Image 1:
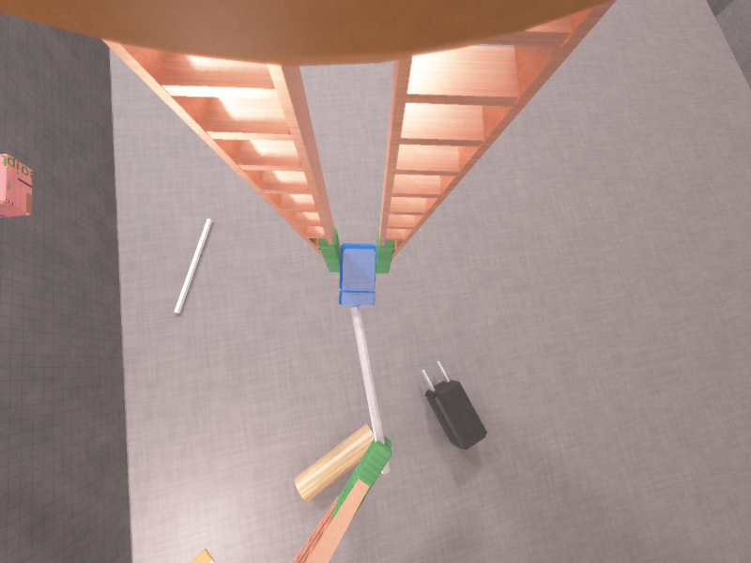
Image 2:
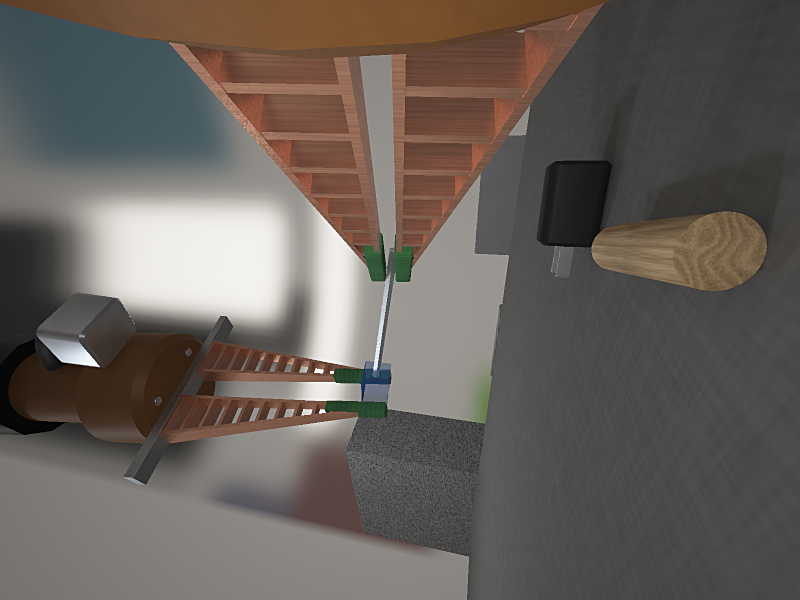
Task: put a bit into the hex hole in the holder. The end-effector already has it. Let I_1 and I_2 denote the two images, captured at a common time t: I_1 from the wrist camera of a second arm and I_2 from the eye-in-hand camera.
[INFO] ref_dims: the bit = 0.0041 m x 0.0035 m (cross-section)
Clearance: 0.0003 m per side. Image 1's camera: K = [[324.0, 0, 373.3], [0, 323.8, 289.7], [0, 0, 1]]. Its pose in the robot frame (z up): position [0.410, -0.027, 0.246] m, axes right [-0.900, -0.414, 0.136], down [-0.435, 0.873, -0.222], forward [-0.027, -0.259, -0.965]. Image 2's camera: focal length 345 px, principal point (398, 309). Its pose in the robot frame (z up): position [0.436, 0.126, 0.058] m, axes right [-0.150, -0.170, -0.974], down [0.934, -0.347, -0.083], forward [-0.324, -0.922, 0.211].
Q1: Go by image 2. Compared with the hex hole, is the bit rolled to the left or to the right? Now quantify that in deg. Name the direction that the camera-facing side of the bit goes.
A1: Hard to tell from this view: somewhere between 5 deg left and 26 deg right. A closer look or another angle would help.

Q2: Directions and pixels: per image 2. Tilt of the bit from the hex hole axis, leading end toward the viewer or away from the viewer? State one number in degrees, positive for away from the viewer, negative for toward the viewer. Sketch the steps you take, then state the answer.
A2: If it were straight, the bit would be seen about 32° from end-on
It's seen about 44° from end-on
Its rear end leans 44 - 32 = 12° away from the viewer, so its leading end points toward the viewer
Answer: -12

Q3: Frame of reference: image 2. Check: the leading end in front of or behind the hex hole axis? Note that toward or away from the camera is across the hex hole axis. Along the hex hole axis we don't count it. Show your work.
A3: Image 2: leading end at (375, 375), hex hole at (376, 373)
Image 1: leading end at (354, 306), hex hole at (357, 305)
Let g be the gap along the axis, d the offset away from image 2's camera, and s the offset to the right in image 2
s ≈ -0.4 mm
In image 2 it looks -0.7 mm out along the axis: 0.54 g + 0.84 d = -0.7
In image 1 it looks 0.5 mm out along the axis: 1.0 g + 0.02 s = 0.5
Solving: g = 0.5 mm, d = -1.2 mm
Answer: In front

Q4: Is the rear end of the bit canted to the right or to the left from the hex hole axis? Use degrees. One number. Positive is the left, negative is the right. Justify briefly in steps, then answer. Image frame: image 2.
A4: Leading end at (375, 375)
50 mm back along its center line: (387, 297)
If it were straight, that would be at (378, 311)
The difference has a component of 8.7 px to the right
At about 2.28 px/mm, that's 8.7 / 2.28 = 3.8 mm
Its rear end leans asin(3.8 / 50) = 4° that way, so its leading end points to the left
Answer: -4

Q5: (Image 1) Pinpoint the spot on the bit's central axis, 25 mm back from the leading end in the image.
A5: (365, 362)

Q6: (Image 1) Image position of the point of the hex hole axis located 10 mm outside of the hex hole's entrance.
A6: (356, 328)

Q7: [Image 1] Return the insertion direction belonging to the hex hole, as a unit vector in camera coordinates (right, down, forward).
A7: [0.02, -1.00, 0.07]

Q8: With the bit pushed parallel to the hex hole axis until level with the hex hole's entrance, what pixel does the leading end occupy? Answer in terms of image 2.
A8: (375, 375)

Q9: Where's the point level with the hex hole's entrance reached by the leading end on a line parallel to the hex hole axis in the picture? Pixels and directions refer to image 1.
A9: (354, 305)
